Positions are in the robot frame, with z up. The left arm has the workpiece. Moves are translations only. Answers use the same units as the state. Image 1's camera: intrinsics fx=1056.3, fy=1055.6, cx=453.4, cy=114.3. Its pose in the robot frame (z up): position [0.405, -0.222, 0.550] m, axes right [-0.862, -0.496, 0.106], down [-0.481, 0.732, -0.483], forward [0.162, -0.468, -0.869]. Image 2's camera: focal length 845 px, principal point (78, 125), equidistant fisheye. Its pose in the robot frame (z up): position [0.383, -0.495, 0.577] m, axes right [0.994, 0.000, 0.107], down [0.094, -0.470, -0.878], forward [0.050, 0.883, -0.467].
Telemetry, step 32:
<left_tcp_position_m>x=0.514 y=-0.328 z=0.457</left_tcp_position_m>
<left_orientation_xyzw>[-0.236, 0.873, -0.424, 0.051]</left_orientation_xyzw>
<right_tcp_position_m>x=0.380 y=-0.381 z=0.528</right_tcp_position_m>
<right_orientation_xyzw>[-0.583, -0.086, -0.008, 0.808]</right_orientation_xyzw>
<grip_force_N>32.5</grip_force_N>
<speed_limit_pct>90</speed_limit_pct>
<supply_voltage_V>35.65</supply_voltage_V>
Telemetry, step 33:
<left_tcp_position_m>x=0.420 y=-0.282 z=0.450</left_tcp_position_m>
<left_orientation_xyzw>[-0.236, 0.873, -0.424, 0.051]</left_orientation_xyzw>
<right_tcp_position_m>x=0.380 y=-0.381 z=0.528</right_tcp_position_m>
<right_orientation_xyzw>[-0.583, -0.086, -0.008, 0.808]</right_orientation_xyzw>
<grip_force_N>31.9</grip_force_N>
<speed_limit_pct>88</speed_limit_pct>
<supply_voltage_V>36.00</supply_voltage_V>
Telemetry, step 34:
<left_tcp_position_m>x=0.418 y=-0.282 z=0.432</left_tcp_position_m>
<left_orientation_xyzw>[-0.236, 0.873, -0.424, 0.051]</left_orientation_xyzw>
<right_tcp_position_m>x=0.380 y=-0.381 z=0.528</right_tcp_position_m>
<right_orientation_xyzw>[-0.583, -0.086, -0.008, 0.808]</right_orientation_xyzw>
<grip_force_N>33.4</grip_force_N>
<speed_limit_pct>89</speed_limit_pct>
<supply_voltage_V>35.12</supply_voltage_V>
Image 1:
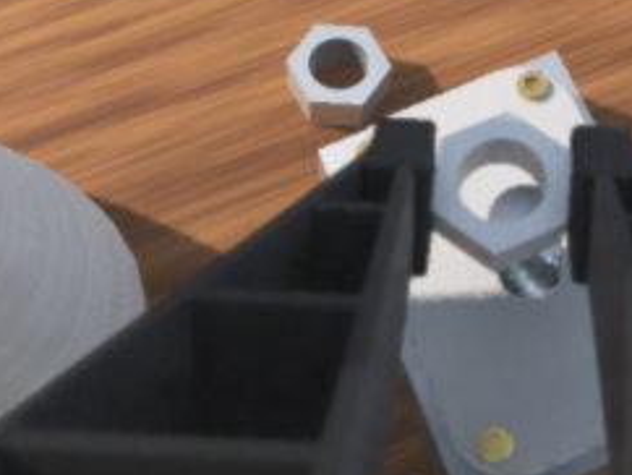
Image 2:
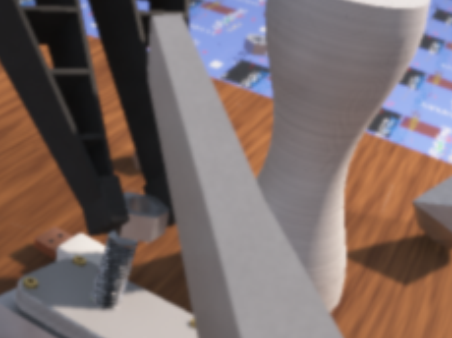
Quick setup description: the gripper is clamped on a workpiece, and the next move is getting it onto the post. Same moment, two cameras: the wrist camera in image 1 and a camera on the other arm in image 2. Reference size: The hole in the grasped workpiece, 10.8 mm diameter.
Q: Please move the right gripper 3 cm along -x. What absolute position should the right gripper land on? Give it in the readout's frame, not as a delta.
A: x=0.350 y=-0.381 z=0.528
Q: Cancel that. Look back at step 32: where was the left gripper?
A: x=0.514 y=-0.328 z=0.457
